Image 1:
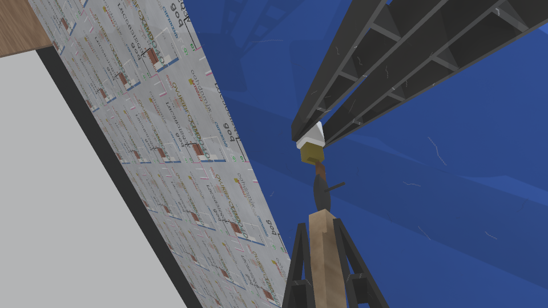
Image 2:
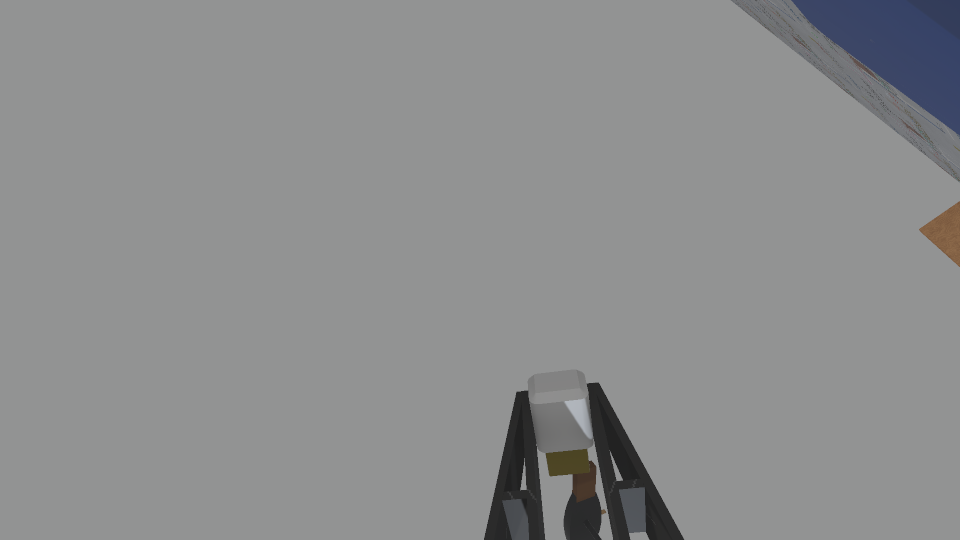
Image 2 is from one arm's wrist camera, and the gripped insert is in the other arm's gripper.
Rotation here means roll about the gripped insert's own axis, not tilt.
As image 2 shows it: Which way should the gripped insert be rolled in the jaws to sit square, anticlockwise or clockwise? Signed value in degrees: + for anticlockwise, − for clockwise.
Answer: 29
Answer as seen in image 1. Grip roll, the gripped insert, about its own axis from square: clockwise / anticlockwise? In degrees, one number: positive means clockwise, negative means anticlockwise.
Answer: -29
